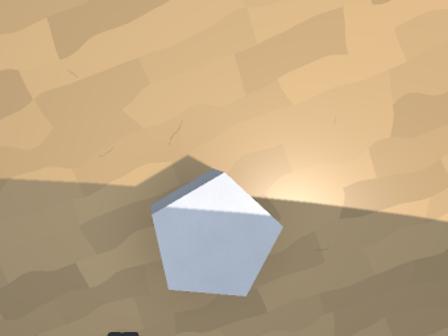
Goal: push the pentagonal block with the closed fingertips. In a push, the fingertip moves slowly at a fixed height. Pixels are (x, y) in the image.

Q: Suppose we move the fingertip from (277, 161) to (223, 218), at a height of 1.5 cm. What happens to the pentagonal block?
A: It slides along with almost no turn.
